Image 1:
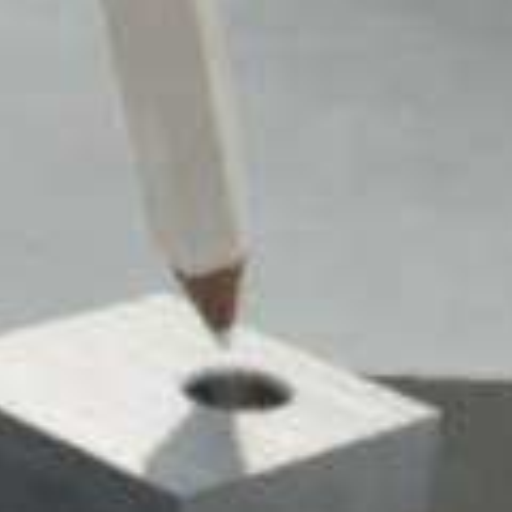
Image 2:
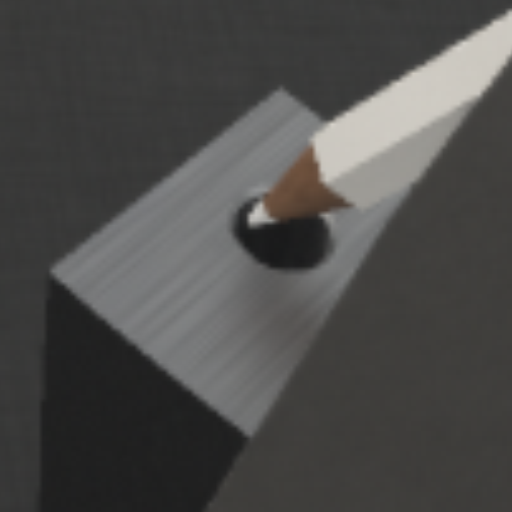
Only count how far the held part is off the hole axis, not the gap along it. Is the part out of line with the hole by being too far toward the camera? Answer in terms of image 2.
Yes
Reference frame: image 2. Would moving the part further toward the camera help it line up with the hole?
No
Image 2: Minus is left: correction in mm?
3.2 mm
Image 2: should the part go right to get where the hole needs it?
yes
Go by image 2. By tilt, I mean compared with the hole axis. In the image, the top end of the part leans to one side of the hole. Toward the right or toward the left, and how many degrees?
Toward the right, 31°
